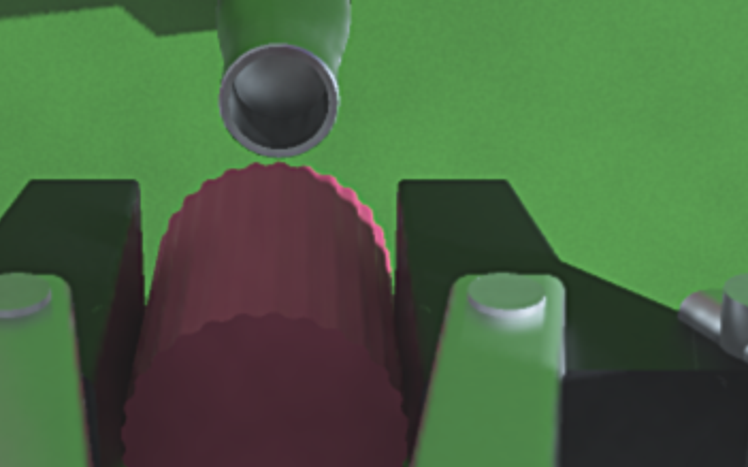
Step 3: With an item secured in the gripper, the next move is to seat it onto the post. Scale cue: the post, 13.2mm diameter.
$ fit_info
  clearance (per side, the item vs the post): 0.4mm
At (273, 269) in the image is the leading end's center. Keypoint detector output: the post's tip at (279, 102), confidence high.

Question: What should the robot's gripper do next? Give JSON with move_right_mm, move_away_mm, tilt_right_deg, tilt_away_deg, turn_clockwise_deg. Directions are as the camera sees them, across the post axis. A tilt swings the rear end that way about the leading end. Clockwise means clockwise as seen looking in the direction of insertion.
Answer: {"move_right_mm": -0.2, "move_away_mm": 0.2, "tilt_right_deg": 0, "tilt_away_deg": 0, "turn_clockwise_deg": 0}
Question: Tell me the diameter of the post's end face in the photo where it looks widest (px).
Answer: 121
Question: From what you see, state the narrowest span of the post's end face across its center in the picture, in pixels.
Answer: 114
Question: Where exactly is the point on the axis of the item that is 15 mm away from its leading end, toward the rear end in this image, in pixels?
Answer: (269, 356)
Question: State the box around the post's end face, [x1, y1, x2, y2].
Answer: [218, 44, 339, 159]
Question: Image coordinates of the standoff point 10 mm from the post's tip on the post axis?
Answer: (277, 134)
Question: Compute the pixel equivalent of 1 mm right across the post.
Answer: 9.2
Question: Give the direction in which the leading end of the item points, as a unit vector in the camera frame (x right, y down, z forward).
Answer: [0.00, -0.37, 0.93]
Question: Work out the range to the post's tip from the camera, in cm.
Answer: 16.7 cm
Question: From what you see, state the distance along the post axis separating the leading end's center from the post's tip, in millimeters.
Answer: 43
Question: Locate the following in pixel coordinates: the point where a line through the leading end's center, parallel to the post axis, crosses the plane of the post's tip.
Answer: (281, 100)
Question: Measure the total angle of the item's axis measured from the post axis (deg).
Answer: 0
